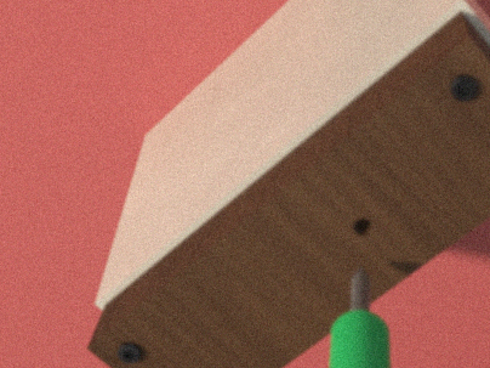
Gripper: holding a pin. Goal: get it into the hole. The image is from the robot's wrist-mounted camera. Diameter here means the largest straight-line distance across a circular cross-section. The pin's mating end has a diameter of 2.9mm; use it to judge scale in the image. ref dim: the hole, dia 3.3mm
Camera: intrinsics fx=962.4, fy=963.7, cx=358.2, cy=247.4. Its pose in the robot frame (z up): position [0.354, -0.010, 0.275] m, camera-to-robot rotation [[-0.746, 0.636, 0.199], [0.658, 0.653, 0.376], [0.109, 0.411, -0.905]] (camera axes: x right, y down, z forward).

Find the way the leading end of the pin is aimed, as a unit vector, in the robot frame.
[-0.14, 0.02, -0.99]

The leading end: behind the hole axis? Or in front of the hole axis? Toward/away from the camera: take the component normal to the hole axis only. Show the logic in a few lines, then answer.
Leading end at (361, 267), hole at (363, 227)
Gap along the axis ≈ 4.5 mm
Pushed straight in, it lands at (361, 253)
Its miss has a component of 26.2 px away from the viewer
Scale that way ≈ 5.19 px/mm
Offset = 26.2 / 5.19 = 5.0 mm
So: Behind

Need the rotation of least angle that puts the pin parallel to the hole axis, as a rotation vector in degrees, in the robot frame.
[-1, 0, 0]

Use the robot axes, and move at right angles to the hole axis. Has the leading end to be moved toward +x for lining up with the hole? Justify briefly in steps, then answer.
Move to the right ≈ 0.3 mm, along [-0.75, 0.65, 0.11]
Move away from the viewer ≈ -5.0 mm, along [0.65, 0.76, -0.09]
x: 0.3 × -0.75 + -5.0 × 0.65 = -3.5 mm
So: No

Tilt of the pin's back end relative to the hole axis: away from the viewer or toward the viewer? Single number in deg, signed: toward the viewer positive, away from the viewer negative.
1

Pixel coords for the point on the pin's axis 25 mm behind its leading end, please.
(360, 355)

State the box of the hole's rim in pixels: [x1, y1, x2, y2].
[353, 218, 372, 235]

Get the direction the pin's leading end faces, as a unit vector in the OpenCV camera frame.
[0.01, -0.48, 0.88]

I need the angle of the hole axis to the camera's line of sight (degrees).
29°

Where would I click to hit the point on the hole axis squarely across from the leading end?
(363, 240)

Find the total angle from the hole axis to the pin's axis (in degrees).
1°
